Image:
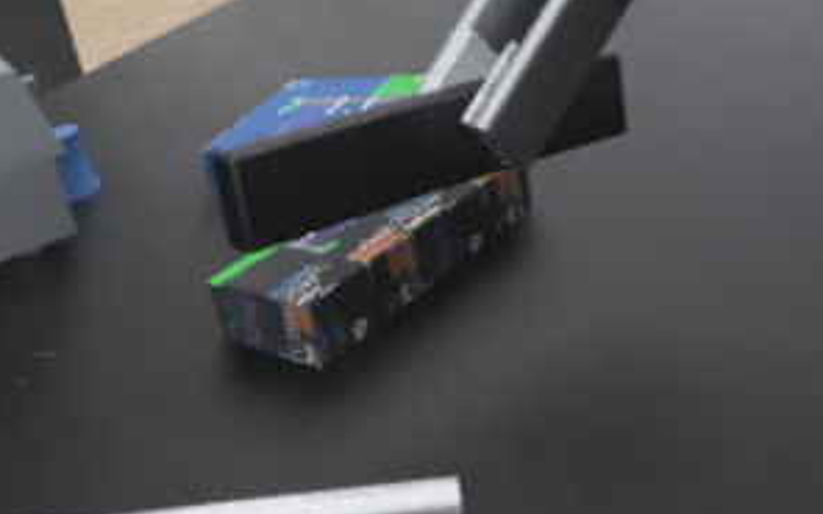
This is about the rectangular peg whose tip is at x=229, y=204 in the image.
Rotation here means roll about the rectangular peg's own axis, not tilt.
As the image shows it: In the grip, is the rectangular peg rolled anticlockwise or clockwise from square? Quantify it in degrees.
anticlockwise, 11.0°
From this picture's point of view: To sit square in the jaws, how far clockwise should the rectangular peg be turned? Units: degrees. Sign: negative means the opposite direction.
11.0
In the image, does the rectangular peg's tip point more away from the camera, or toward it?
toward
